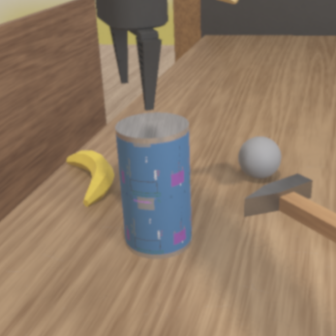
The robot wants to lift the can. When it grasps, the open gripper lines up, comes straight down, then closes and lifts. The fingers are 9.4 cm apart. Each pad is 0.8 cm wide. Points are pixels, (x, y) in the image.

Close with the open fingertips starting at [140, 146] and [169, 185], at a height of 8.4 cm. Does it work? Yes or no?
Yes
